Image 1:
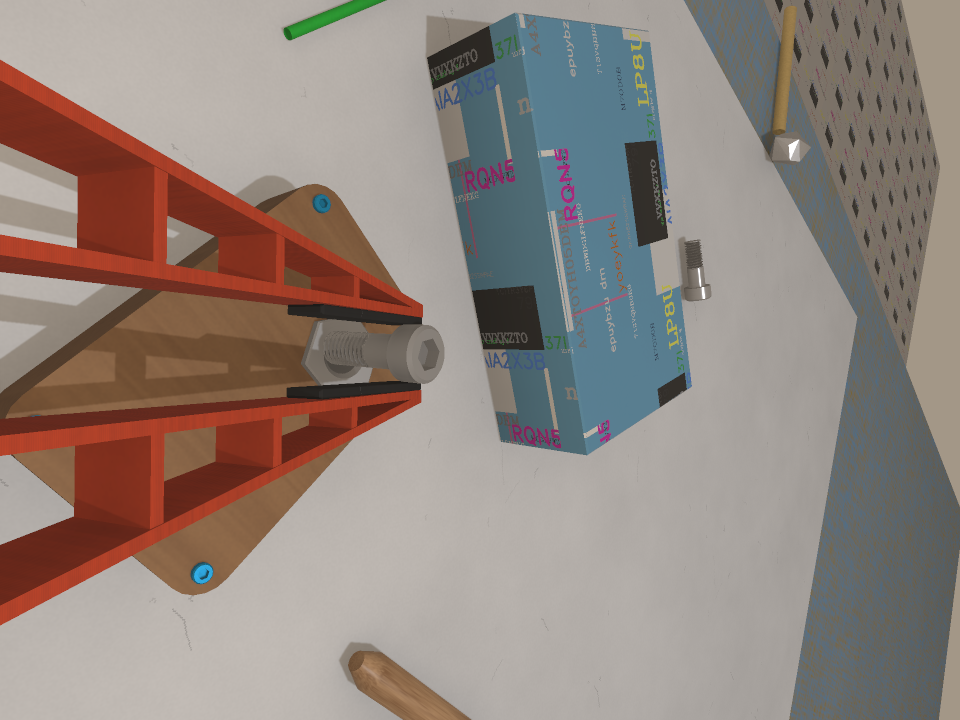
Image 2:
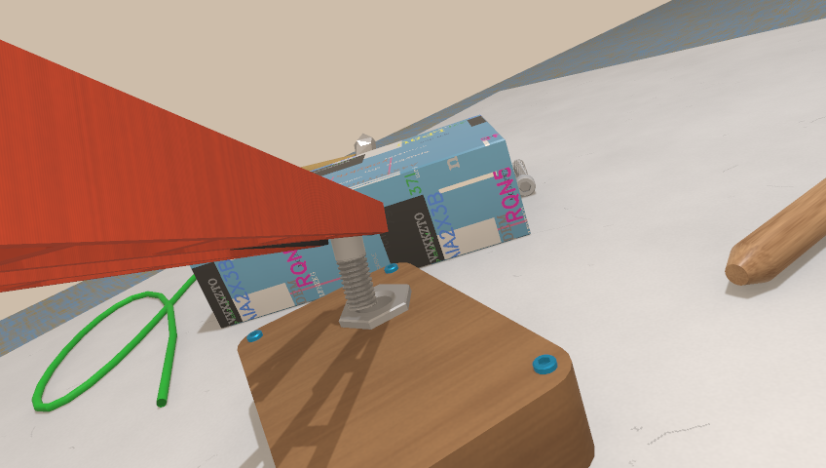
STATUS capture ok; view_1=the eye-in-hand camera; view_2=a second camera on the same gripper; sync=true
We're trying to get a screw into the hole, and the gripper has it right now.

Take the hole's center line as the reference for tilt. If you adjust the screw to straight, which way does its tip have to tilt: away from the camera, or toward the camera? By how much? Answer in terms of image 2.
Away from the camera, 9 degrees
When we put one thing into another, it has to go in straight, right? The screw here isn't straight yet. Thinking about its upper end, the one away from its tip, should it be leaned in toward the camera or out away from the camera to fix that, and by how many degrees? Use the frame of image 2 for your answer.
In toward the camera, 9 degrees.
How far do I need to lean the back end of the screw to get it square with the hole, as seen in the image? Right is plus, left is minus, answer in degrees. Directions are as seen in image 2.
-8°
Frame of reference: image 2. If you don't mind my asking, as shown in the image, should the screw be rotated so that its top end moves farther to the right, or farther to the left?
Its top end should move 8° farther to the left.
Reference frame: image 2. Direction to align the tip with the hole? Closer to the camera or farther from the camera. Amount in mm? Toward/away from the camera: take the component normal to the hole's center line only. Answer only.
Farther, 1.9 mm
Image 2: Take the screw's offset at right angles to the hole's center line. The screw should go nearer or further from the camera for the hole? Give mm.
Further, 1.9 mm.
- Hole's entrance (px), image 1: [344, 355]
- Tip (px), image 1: [334, 347]
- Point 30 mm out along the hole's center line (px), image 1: [423, 357]
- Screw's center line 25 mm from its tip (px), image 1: [416, 353]
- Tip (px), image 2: [362, 305]
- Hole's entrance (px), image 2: [374, 301]
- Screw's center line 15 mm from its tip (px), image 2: [349, 248]
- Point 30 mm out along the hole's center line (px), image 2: [332, 194]
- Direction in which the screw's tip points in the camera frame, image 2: [0.21, 0.96, 0.15]
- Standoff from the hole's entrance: 0.9 mm
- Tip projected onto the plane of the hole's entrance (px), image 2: [363, 308]
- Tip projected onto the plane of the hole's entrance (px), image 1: [332, 347]
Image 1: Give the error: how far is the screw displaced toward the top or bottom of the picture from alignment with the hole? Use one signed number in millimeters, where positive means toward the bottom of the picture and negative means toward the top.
-1.8 mm
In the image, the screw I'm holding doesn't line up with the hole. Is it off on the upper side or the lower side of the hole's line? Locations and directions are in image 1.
upper
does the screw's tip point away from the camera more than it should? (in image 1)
no
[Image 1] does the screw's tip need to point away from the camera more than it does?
yes
